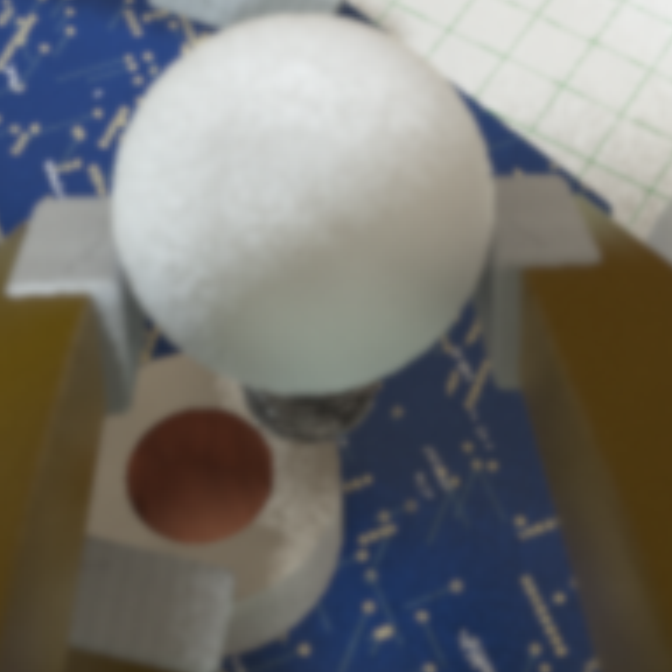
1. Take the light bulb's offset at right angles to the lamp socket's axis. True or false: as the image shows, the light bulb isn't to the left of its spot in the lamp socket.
True

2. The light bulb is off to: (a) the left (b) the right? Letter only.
b

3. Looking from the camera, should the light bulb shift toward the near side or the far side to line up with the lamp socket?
Near side
